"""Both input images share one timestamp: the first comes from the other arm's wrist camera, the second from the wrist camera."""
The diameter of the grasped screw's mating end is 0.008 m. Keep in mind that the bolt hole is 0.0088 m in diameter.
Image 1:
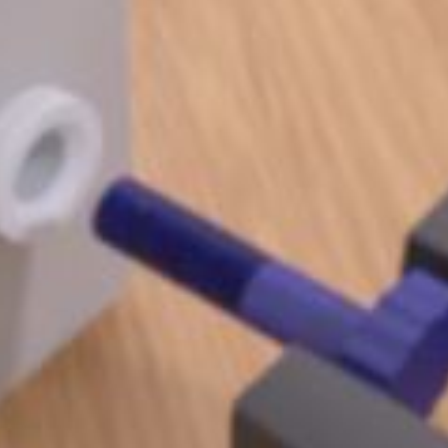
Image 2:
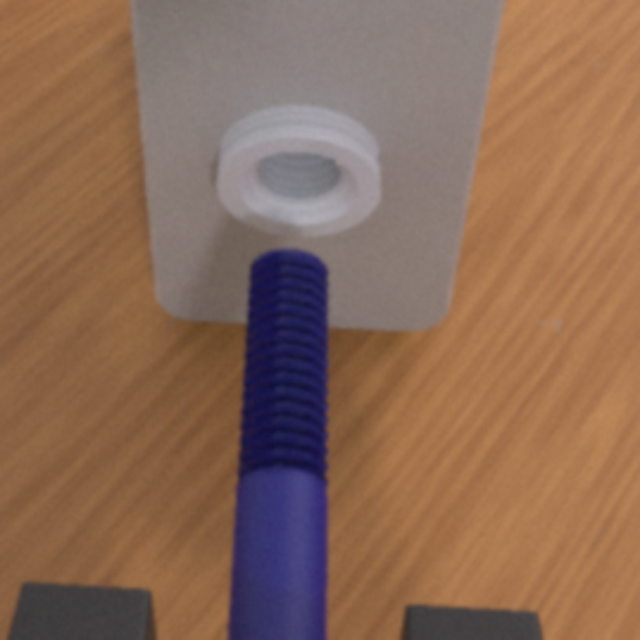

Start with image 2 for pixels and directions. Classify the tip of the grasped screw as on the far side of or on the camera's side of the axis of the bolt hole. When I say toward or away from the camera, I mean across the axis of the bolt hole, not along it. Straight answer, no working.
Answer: camera's side
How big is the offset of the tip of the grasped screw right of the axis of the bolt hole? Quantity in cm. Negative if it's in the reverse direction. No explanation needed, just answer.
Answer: -0.07
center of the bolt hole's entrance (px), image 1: (51, 173)
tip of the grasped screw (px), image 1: (112, 207)
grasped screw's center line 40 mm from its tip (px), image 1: (421, 383)
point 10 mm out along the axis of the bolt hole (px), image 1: (118, 212)
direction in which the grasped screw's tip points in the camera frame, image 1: [-0.78, -0.50, 0.38]
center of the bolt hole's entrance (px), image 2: (298, 189)
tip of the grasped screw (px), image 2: (289, 269)
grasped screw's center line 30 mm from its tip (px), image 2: (277, 624)
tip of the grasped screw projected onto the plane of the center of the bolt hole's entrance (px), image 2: (291, 182)
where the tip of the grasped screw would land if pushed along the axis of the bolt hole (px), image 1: (46, 169)
